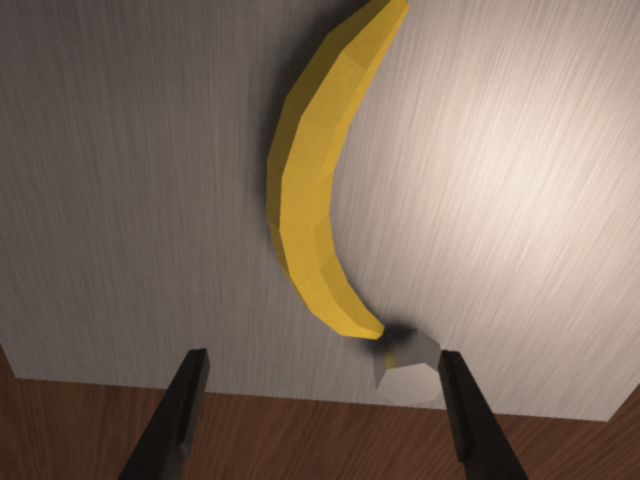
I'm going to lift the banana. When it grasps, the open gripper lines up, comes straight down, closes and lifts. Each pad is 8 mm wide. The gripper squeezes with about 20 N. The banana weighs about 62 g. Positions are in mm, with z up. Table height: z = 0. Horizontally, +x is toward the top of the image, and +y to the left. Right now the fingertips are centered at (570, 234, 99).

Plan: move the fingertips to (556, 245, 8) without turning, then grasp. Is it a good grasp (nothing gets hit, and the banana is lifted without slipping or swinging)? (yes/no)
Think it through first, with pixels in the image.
Open fingertips: (227, 211) and (372, 211)
Their height above the table: 8 mm
Way in: clear.
The fingers overlap it by 15 mm from their tips.
Width at the pads: 27 mm
Once gripped, the pads press on it head-on.
Weight: about 62 g
Center of mass: (319, 212), 10 mm horizontally from the middle of where it's gripped
The pads can hold that.
Answer: yes
